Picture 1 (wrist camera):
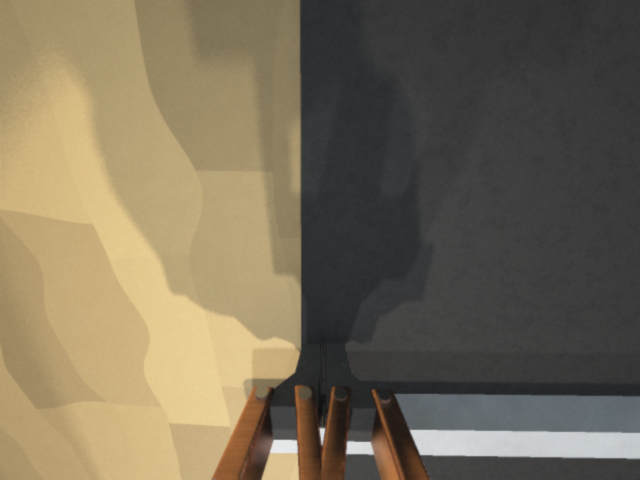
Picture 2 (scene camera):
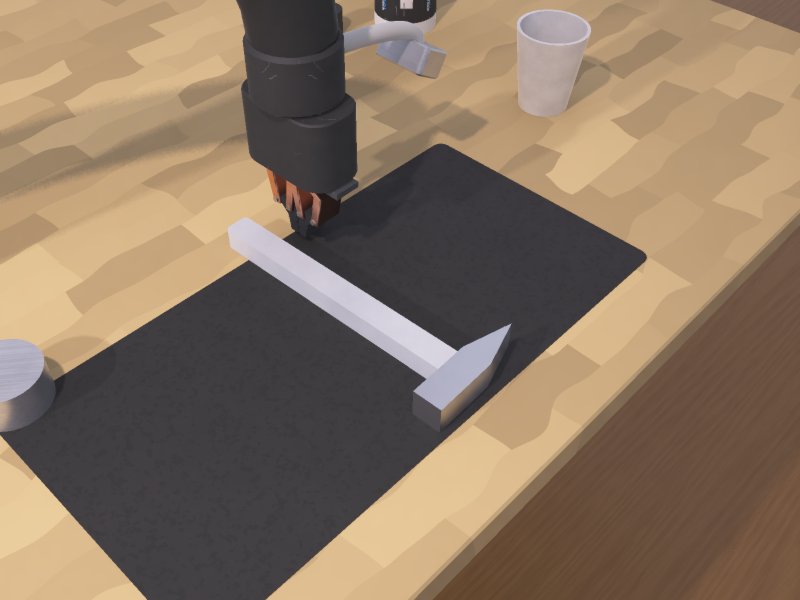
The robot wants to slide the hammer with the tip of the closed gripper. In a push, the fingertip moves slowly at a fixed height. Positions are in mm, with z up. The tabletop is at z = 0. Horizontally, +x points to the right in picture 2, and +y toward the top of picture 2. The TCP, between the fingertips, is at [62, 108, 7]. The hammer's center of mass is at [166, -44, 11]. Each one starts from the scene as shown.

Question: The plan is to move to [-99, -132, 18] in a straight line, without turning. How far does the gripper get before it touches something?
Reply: About 21 mm

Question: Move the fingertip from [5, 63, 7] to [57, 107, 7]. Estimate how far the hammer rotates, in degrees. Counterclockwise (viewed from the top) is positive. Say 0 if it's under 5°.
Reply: -19

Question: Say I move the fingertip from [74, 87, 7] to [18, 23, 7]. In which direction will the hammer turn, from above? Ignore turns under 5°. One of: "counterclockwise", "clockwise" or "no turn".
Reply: counterclockwise
